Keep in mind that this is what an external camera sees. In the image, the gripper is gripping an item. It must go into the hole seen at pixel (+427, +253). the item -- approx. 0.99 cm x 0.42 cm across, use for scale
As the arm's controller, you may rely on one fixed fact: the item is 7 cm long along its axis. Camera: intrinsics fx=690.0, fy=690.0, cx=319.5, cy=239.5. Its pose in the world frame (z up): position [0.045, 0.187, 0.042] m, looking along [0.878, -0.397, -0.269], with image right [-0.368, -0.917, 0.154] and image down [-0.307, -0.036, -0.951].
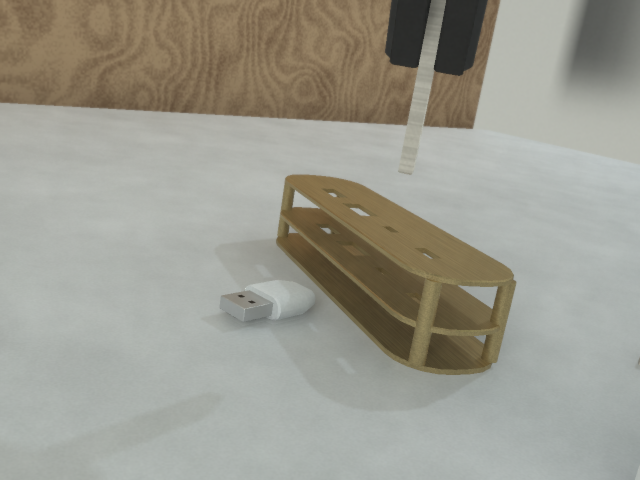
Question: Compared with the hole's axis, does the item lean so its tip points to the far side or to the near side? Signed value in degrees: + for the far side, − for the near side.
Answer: -1
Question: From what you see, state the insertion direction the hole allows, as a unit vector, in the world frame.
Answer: [0.00, 0.00, -1.00]
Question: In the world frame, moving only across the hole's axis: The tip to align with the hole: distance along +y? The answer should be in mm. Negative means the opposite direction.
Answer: -13.6
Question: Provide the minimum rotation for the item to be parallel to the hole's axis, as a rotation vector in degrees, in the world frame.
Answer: [-1, -1, 0]
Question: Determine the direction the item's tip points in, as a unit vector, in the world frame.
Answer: [-0.01, 0.01, -1.00]
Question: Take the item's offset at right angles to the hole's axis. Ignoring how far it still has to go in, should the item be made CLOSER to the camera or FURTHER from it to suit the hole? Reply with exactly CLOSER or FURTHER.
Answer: FURTHER
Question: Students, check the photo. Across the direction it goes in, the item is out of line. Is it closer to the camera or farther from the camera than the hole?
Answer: Closer
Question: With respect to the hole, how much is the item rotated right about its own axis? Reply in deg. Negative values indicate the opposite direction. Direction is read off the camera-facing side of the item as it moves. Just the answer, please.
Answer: -33
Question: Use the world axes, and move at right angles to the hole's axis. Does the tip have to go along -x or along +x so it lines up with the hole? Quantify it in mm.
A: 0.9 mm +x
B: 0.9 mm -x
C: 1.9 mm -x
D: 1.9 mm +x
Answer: A
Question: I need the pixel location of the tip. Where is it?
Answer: (406, 172)
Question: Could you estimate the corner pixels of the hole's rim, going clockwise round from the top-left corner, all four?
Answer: (413, 247), (425, 248), (442, 258), (430, 258)
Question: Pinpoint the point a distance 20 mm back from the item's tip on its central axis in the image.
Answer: (419, 103)
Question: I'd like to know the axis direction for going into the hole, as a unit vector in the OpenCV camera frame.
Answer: [-0.15, 0.95, 0.27]
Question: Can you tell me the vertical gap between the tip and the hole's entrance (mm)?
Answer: 25.0 mm
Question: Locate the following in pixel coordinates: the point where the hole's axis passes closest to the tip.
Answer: (444, 174)
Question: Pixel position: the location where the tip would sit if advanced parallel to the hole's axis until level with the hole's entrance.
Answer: (390, 252)
